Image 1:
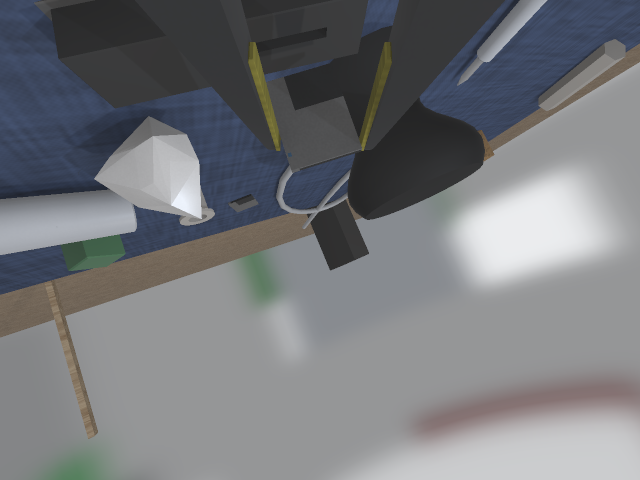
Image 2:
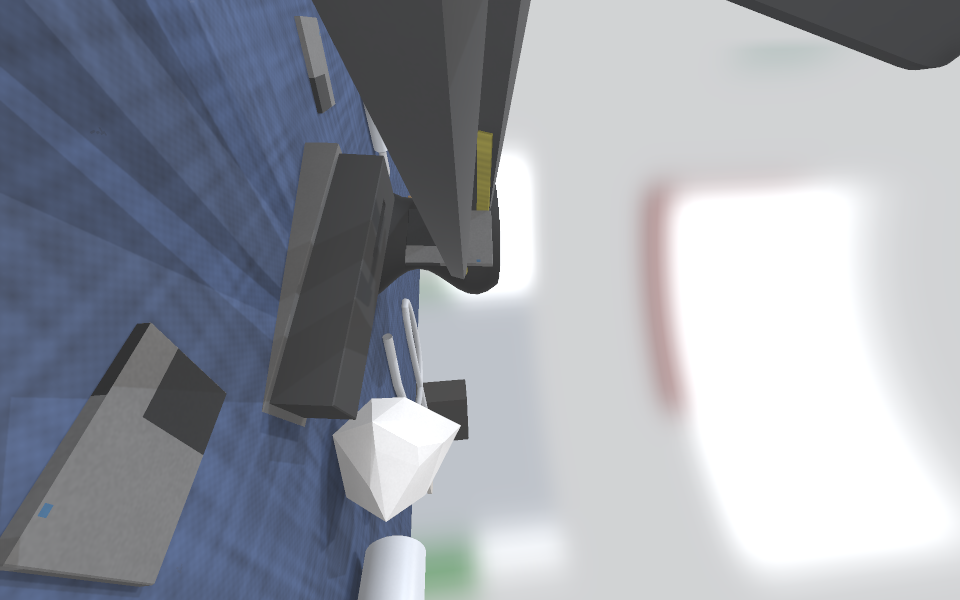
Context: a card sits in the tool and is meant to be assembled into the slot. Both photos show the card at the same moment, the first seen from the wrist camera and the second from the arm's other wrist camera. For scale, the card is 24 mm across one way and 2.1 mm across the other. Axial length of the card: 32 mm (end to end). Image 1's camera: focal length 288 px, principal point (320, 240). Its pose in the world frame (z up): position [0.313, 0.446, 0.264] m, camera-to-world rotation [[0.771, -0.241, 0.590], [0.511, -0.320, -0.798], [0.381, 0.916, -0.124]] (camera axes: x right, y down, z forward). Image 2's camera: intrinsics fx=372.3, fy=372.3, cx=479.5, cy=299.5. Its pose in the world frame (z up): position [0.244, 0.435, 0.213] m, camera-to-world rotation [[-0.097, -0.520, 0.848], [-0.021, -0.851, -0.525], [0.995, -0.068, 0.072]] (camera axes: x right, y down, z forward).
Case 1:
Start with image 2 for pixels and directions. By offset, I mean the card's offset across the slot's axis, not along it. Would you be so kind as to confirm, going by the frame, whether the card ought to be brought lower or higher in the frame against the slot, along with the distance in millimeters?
Higher, 2.2 mm
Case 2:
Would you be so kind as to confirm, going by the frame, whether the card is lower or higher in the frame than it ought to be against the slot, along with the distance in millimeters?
Lower, 2.2 mm
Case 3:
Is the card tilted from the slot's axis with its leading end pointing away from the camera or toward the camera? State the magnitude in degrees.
toward, 3°
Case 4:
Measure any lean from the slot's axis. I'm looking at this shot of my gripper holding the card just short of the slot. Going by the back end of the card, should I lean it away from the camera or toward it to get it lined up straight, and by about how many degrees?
Toward the camera, 3°
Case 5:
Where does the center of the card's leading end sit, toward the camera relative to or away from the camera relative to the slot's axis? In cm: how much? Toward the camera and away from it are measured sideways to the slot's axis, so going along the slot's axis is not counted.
away, 0.33 cm
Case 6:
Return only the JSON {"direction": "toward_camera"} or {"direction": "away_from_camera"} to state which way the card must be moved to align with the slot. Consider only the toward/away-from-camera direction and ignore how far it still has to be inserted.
{"direction": "toward_camera"}
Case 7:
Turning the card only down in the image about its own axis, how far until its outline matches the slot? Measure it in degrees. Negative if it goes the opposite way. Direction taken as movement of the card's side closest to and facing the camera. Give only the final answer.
-1
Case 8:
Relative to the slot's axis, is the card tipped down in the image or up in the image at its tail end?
up
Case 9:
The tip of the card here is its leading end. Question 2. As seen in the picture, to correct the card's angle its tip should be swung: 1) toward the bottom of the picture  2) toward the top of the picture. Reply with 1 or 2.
2
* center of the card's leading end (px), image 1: (297, 74)
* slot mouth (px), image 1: (288, 40)
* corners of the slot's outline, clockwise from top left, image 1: (249, 44), (326, 27), (326, 37), (251, 53)
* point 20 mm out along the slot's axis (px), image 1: (304, 94)
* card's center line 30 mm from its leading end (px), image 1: (325, 155)
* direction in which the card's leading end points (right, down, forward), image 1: [-0.31, -0.94, 0.11]
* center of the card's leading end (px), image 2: (407, 236)
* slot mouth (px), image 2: (379, 229)
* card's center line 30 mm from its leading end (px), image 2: (486, 237)
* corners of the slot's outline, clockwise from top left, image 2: (383, 198), (385, 205), (375, 261), (372, 255)
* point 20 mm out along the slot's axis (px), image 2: (434, 231)
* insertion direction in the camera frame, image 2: [-1.00, -0.04, -0.02]
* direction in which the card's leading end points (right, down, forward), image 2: [-1.00, -0.01, -0.06]
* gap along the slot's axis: 0.95 cm
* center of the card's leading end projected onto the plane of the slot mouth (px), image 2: (381, 235)
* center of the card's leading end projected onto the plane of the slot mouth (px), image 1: (290, 50)
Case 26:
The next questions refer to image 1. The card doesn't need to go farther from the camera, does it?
No, it doesn't.
